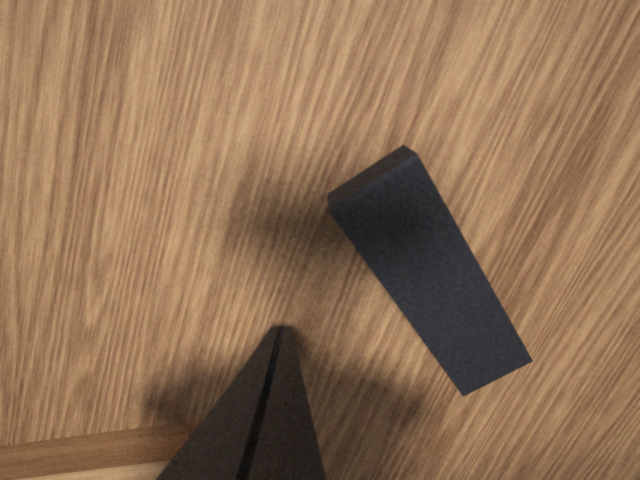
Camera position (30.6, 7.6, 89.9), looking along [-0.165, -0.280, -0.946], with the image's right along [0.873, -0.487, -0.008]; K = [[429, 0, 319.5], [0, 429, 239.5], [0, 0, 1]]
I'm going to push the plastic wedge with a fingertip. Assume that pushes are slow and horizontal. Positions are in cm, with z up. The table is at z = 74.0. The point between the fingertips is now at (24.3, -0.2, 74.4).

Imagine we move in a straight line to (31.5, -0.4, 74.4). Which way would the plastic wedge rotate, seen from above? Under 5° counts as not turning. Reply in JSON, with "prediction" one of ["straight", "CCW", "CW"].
{"prediction": "CCW"}

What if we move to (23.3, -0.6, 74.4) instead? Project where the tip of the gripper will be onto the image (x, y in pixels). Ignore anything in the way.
(267, 360)

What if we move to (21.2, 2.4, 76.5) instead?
(167, 355)
